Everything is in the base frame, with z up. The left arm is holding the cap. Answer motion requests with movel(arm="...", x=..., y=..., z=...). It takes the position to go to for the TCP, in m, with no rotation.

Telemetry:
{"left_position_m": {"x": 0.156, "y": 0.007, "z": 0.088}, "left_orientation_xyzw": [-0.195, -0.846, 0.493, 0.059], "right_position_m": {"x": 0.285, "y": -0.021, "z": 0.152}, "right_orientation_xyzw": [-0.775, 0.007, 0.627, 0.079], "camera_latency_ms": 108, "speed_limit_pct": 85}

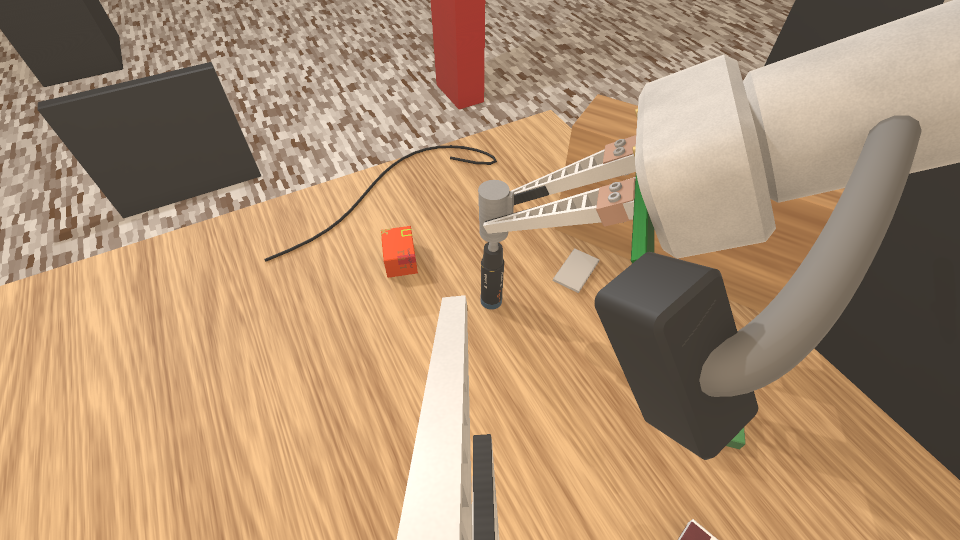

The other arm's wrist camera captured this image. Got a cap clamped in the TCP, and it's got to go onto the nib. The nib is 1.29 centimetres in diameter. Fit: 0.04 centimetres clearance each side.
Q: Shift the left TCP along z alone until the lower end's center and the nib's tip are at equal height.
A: movel(arm="left", x=0.156, y=0.007, z=0.078)
